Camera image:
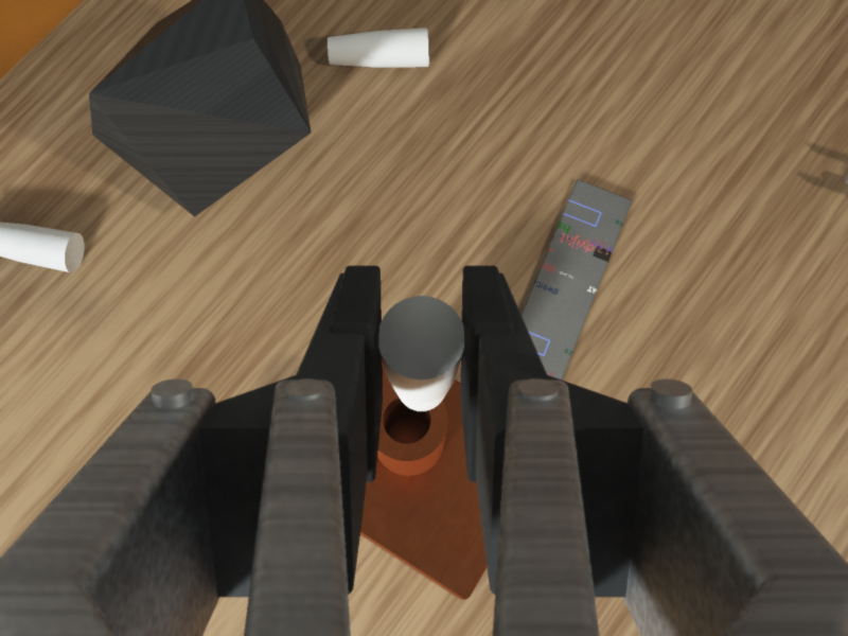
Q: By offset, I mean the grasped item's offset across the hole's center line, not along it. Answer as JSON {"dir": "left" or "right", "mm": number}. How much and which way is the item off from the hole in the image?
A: {"dir": "right", "mm": 4.3}
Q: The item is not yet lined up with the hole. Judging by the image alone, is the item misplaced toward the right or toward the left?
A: Toward the right
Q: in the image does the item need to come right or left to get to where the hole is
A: left
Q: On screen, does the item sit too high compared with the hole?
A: No
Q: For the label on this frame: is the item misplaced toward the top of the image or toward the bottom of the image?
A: Bottom
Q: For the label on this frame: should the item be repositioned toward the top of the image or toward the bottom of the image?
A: Top
